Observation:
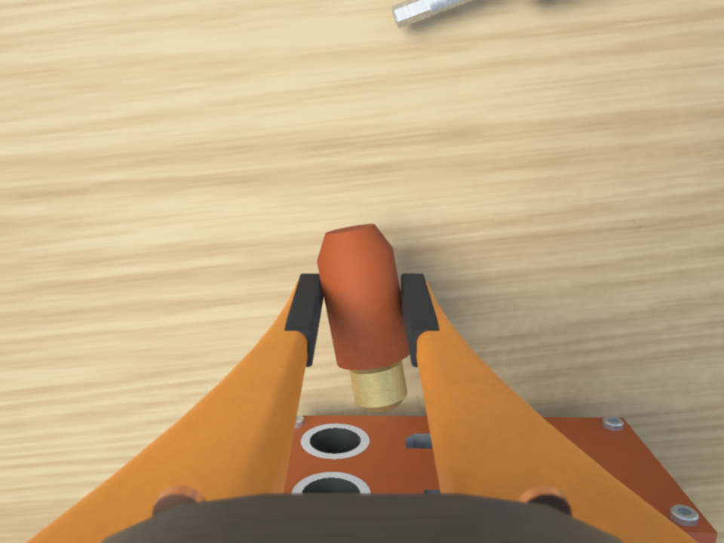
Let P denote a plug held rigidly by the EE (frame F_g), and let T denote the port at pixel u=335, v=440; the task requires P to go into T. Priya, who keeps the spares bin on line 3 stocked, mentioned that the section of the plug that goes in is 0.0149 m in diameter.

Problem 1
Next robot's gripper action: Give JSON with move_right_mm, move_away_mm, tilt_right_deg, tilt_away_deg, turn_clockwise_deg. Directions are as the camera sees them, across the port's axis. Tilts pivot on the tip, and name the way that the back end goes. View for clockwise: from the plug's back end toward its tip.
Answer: {"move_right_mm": -13.7, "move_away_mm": 10.4, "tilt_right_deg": 11, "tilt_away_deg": -5, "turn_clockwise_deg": 0}
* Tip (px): (382, 404)
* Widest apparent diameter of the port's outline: 51 px
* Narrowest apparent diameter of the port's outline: 26 px
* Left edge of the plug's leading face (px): (364, 407)
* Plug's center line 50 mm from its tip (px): (350, 228)
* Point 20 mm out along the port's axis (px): (335, 379)
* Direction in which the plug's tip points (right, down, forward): [0.18, 0.97, 0.16]
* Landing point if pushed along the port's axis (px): (381, 459)
